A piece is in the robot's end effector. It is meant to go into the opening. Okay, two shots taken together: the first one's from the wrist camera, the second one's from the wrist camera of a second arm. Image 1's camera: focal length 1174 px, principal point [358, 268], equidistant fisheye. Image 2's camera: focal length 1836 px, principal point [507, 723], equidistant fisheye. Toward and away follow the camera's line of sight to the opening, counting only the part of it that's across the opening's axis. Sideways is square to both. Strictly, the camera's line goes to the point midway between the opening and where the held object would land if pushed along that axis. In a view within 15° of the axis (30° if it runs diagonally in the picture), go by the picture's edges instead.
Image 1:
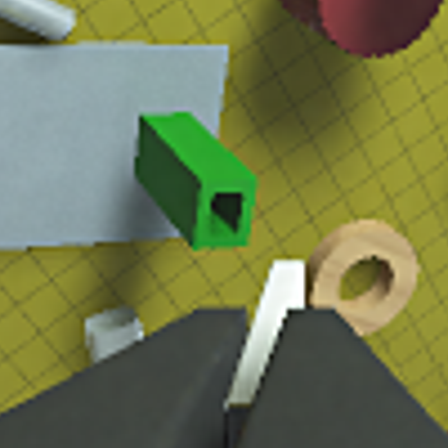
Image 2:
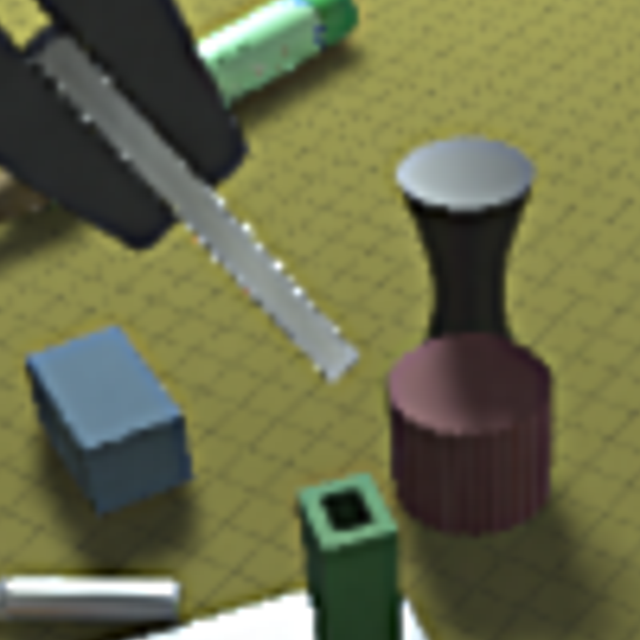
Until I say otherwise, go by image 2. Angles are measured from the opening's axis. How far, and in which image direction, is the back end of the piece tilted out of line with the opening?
32° to the left

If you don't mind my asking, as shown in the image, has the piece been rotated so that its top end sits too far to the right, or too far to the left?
Its top end sits 32° too far to the left.

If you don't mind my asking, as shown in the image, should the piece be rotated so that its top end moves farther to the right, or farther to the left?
Its top end should move 32° farther to the right.
